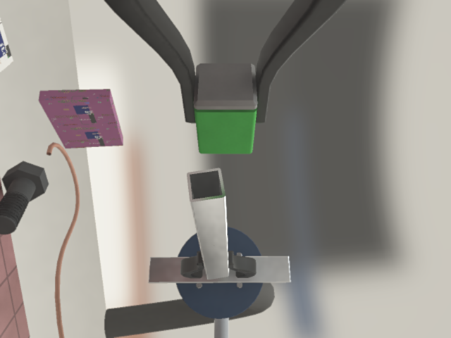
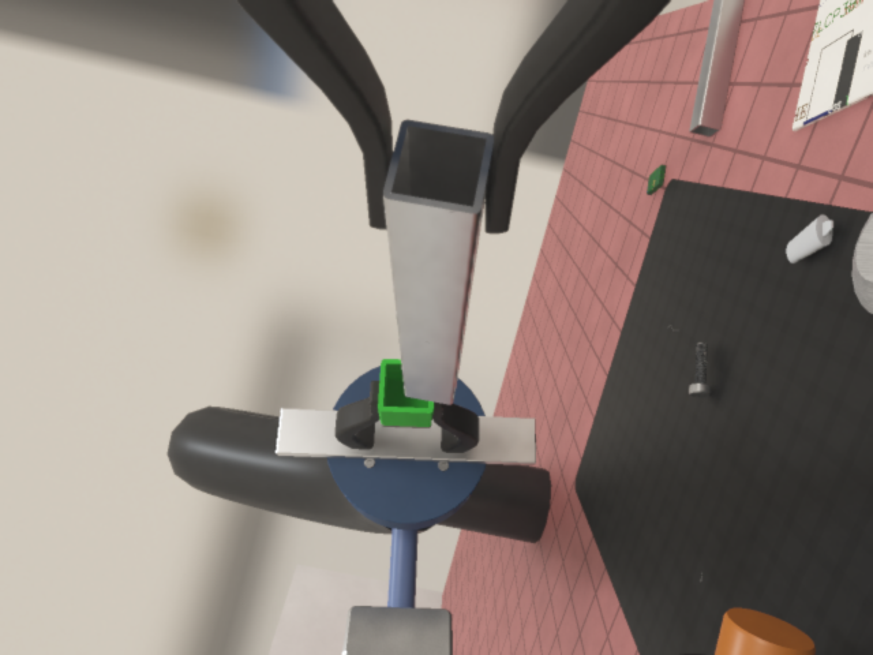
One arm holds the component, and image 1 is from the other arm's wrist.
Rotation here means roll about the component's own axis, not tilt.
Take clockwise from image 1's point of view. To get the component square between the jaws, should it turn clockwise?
yes

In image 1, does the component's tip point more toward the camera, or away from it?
toward

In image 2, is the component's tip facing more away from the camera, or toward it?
away

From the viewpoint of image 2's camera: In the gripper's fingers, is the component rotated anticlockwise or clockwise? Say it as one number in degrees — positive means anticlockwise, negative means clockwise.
-8.9

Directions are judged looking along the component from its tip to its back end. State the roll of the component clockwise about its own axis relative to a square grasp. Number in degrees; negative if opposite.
-8.9
